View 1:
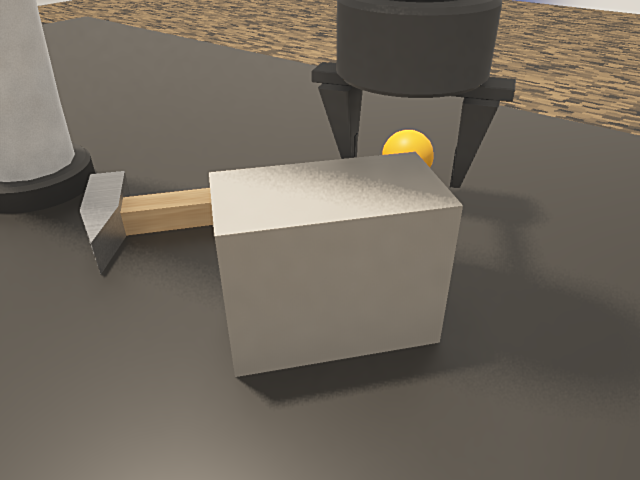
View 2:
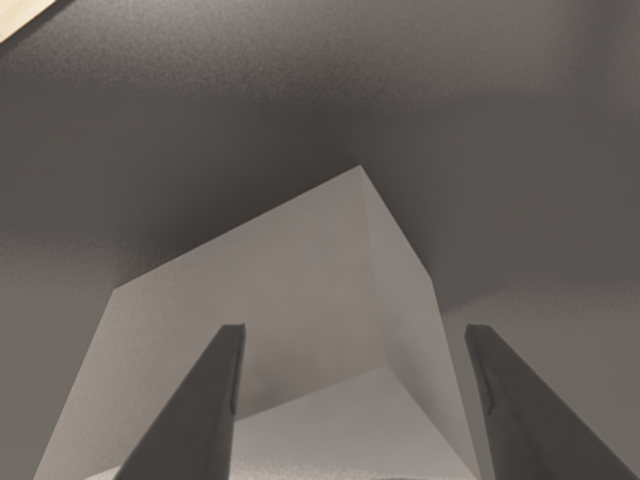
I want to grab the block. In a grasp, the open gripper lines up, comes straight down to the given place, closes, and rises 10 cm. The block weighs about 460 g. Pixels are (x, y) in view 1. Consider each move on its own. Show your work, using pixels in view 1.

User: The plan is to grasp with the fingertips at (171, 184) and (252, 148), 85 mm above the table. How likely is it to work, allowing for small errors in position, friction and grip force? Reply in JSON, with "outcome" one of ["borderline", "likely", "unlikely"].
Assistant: Way in: clear.
Between the pads: nothing. They close 2 mm short of it.
Answer: {"outcome": "unlikely"}

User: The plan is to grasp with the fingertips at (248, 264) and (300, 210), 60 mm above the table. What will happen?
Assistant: Way in: a finger hits the block at (238, 220).
Answer: A finger hits the block on the way in.
